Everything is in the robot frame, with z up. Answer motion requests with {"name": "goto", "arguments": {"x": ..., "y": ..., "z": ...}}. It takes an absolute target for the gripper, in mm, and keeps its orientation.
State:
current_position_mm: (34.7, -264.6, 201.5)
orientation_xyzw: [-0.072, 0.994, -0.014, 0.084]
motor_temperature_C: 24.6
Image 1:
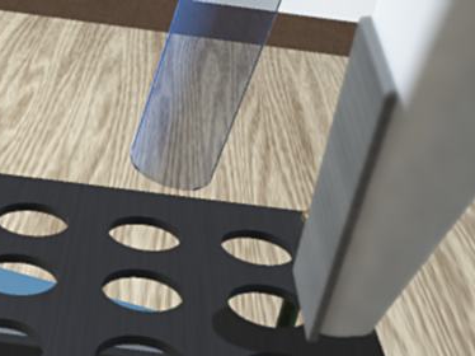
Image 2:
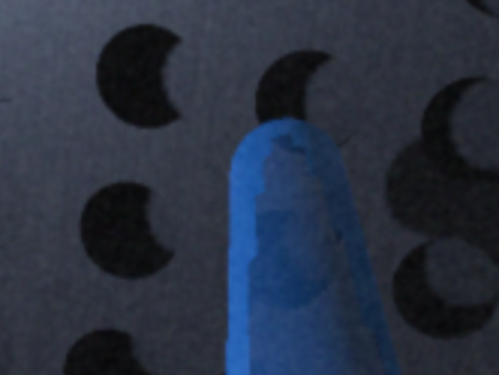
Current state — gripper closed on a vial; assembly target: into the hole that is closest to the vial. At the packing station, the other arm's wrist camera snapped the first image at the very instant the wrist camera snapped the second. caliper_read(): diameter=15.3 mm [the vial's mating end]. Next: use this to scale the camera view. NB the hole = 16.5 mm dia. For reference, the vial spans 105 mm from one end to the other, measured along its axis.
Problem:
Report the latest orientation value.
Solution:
[-0.072, 0.994, -0.014, 0.084]

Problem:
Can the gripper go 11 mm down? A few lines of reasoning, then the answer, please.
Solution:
Now at (34.7, -264.6, 201.5)
Move by (0.0, 0.0, -11.0)
x: 34.7 + 0.0 = 34.7
y: -264.6 + 0.0 = -264.6
z: 201.5 - 11.0 = 190.5
Answer: {"name": "goto", "arguments": {"x": 34.7, "y": -264.6, "z": 190.5}}
